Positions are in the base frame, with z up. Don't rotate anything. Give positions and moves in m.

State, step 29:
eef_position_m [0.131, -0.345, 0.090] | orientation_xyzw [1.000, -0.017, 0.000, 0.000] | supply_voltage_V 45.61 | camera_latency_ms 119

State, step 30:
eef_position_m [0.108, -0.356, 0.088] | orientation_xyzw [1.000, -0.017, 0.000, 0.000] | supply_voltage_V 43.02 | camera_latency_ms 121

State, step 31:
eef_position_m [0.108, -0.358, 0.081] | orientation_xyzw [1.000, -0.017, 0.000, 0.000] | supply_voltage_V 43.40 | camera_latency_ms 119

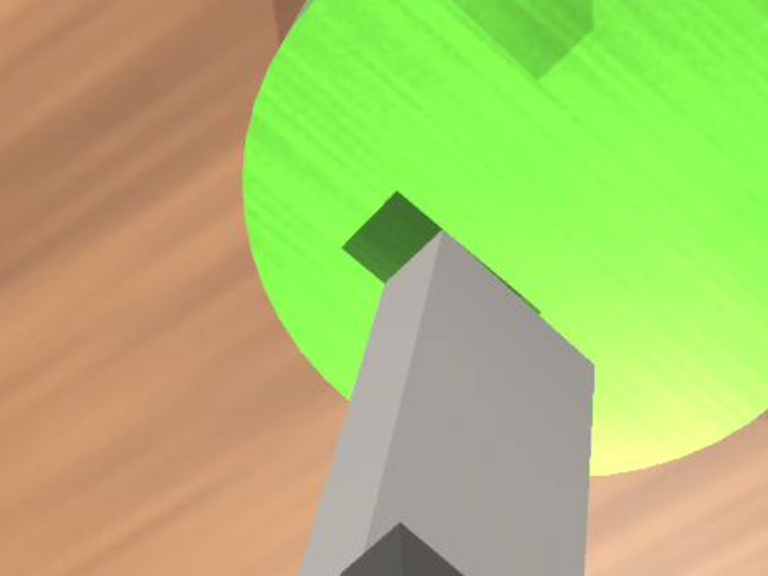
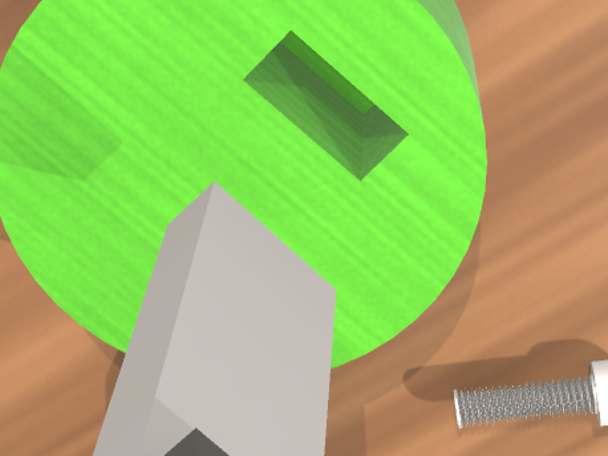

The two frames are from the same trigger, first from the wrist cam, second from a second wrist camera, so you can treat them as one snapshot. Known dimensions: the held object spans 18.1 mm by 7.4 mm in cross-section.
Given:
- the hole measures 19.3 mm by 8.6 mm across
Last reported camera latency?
119 ms
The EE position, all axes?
[0.108, -0.358, 0.081]
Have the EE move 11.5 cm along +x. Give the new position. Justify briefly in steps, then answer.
Now at [0.108, -0.358, 0.081]
Move by [0.115, 0.000, 0.000]
x: 0.108 + 0.115 = 0.223
y: -0.358 + 0.000 = -0.358
z: 0.081 + 0.000 = 0.081
Answer: [0.223, -0.358, 0.081]
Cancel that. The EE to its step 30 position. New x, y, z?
[0.108, -0.356, 0.088]
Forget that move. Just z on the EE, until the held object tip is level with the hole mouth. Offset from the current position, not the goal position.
[0.000, 0.000, -0.024]
